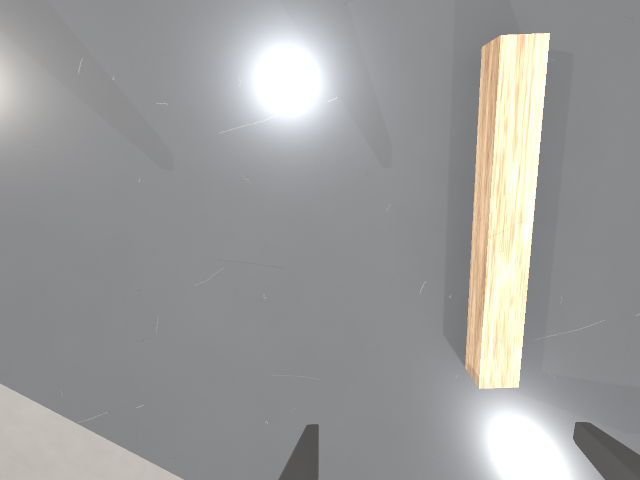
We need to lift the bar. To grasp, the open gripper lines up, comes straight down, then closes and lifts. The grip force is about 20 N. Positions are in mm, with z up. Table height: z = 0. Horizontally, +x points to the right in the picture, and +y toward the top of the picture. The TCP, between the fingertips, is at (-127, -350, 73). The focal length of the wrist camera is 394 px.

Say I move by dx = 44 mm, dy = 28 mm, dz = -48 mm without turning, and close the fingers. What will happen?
The fingers miss it, and close on air.

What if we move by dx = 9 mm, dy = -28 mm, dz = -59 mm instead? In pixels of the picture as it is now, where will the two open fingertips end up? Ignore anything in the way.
(336, 397) and (509, 395)

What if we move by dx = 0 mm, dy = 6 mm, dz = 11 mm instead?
(318, 442) and (600, 440)
